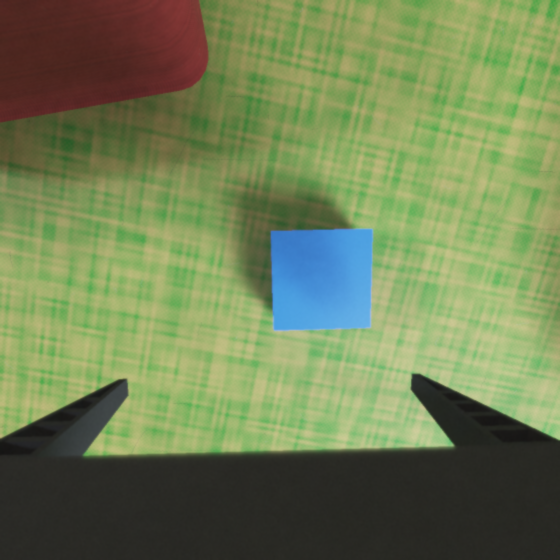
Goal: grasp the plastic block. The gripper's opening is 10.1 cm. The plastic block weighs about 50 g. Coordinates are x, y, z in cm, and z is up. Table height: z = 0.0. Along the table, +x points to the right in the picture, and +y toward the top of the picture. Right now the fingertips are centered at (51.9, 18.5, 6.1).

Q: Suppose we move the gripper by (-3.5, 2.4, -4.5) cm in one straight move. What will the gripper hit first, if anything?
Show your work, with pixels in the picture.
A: Path of the gripper's tip: (271, 384) to (199, 292)
Height above the table: 6.1 cm to 1.5 cm
After 4.7 cm, a finger hits the plastic block at (329, 302).
Answer: The plastic block
